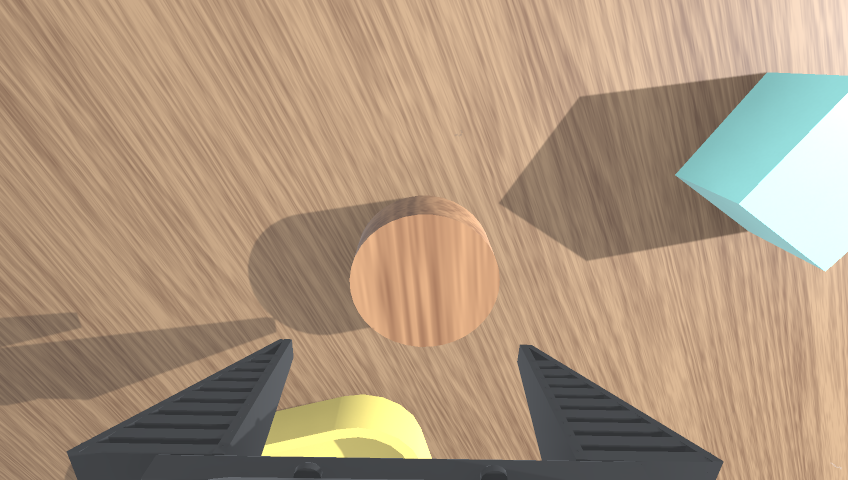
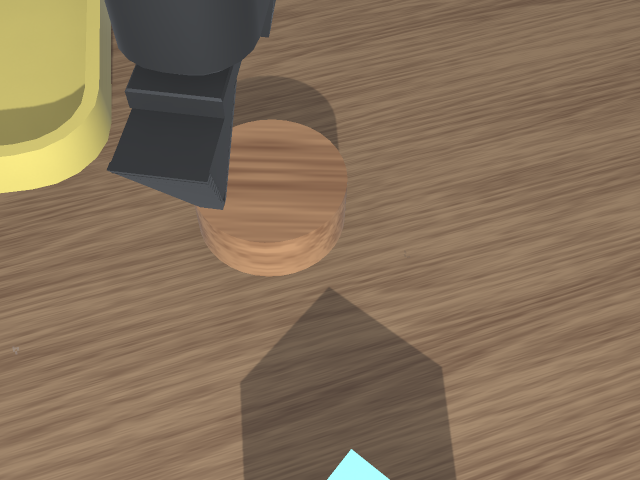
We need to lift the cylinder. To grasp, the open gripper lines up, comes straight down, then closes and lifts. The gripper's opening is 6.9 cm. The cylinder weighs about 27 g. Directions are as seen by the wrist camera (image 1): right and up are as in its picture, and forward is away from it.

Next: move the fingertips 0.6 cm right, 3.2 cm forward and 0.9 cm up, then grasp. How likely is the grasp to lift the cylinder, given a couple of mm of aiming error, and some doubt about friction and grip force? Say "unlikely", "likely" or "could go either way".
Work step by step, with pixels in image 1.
Open fingertips: [335, 303] and [516, 308]
Their height above the table: 1.3 cm
Way in: clear.
The fingers overlap it by 0.8 cm from their tips.
Width at the pads: 4.8 cm
Once gripped, the pads press on it about 20° from head-on.
Weight: about 27 g
Center of mass: [424, 271], 1.4 cm horizontally from the middle of where it's gripped
The pads can hold that.
Answer: likely
